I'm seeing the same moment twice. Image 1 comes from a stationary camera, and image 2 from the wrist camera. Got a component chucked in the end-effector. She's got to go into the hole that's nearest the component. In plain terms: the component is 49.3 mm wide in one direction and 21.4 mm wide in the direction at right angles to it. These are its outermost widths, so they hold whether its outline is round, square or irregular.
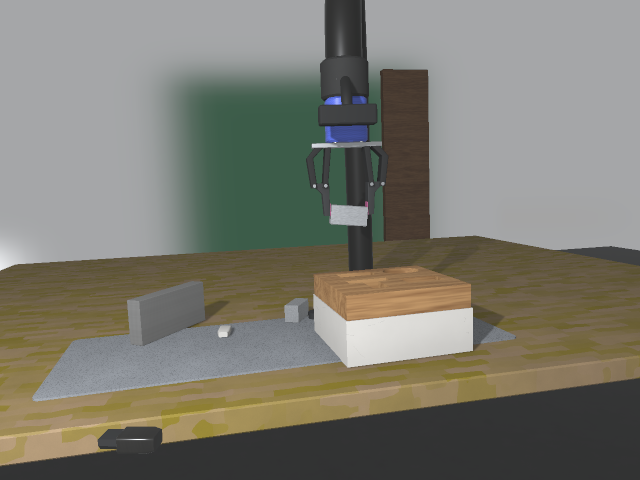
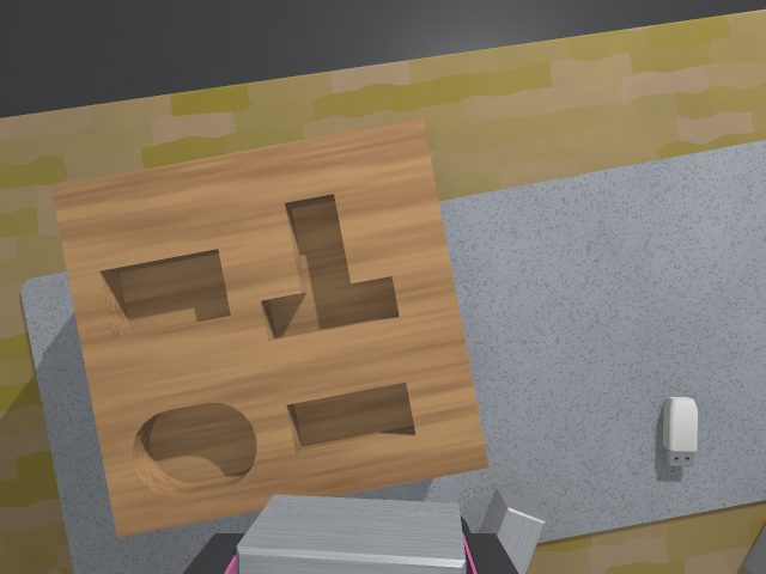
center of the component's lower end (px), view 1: [347, 224]
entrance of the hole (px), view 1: [356, 274]
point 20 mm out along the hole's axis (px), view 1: [355, 259]
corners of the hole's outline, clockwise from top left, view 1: [336, 274], [370, 271], [376, 274], [341, 277]
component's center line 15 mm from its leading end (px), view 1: [348, 213]
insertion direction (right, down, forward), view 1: [0.04, 0.99, 0.11]
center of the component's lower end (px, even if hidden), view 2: [365, 536]
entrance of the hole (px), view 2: [351, 420]
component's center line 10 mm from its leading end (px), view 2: [359, 559]
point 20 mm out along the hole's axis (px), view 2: [347, 435]
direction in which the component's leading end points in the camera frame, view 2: [0.10, -0.02, 0.99]
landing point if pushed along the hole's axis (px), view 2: [371, 448]
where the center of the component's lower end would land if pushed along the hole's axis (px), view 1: [348, 273]

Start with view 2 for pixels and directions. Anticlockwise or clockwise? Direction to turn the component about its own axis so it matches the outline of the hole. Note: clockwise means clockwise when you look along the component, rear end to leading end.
anticlockwise

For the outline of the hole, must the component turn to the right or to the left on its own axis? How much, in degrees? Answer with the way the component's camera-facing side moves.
11 deg left

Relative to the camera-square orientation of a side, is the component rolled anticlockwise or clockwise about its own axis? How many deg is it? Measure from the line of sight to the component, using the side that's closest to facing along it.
14 deg anticlockwise

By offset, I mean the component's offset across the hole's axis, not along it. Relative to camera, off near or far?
Far

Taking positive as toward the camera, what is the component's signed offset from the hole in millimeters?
-10.5 mm

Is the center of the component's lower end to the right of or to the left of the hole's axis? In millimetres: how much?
10.0 mm right

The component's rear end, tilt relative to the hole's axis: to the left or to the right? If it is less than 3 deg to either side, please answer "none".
left

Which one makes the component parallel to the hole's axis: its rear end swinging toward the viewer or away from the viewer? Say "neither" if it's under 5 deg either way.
neither

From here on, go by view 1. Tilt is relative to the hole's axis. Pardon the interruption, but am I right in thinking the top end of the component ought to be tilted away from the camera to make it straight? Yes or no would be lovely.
No

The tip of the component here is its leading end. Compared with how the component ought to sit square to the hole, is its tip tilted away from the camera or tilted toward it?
Toward it

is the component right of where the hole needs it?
no
